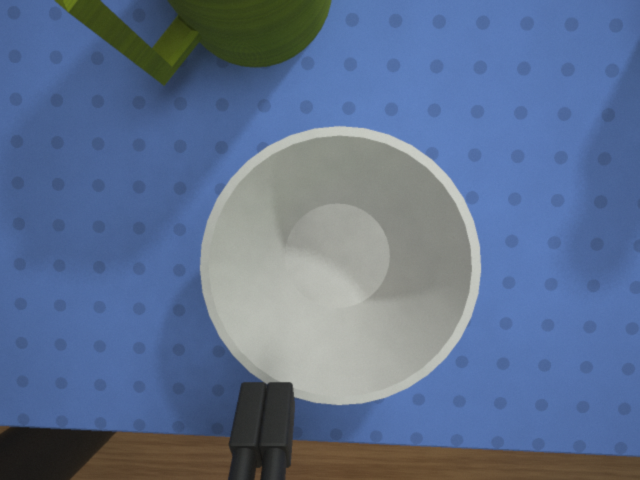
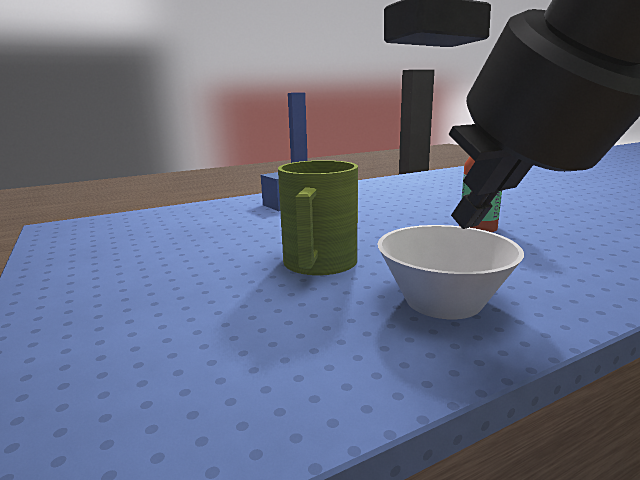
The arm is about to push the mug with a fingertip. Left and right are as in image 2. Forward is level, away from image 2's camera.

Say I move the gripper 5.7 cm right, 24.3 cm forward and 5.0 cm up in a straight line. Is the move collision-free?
Yes.
